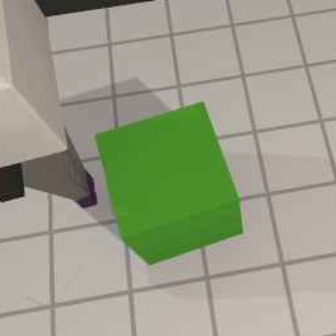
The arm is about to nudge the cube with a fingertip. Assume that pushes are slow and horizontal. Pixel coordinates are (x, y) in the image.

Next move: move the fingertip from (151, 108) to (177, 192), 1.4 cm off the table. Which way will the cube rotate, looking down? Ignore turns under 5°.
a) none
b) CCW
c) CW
a
